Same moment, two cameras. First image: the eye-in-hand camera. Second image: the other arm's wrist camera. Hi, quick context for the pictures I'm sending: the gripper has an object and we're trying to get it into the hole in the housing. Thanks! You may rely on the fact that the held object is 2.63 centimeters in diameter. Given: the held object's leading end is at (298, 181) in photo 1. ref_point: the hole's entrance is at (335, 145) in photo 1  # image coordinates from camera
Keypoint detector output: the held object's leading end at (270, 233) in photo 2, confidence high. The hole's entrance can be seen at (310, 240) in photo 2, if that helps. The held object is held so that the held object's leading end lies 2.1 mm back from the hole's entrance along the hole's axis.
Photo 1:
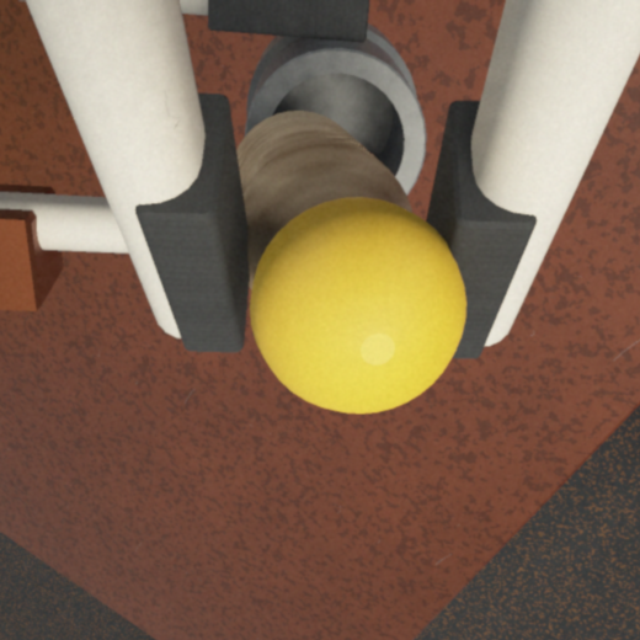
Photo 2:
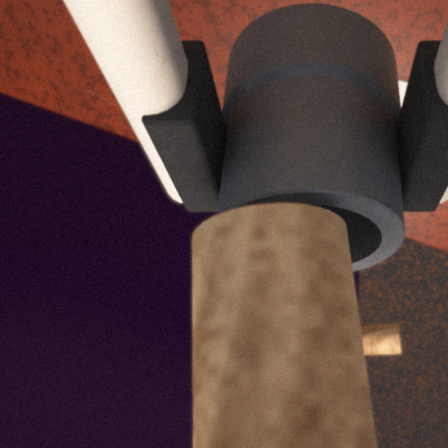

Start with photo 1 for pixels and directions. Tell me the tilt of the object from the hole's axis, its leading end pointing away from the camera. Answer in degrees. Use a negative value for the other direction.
5.9

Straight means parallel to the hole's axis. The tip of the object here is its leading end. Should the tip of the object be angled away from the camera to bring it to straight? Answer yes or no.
no

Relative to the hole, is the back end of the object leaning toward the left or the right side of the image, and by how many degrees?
Toward the right side, 6.5 degrees

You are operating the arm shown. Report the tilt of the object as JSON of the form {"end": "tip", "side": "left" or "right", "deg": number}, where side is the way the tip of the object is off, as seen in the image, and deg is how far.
{"end": "tip", "side": "left", "deg": 6.5}

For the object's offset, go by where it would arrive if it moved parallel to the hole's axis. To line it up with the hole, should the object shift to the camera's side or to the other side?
the camera's side

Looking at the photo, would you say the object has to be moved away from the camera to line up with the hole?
No
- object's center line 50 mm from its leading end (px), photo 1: (334, 256)
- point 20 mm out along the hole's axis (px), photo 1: (339, 177)
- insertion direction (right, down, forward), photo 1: [-0.03, -0.51, 0.86]
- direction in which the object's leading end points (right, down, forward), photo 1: [-0.14, -0.41, 0.90]
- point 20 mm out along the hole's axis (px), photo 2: (308, 348)
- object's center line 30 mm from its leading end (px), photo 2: (284, 421)
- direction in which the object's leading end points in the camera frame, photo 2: [-0.10, -0.91, 0.40]
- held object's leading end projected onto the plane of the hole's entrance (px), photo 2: (271, 223)
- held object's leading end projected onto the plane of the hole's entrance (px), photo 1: (298, 178)

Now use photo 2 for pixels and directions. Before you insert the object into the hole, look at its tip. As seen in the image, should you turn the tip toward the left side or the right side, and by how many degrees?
The right side, 6.7 degrees

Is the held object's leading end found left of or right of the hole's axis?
left
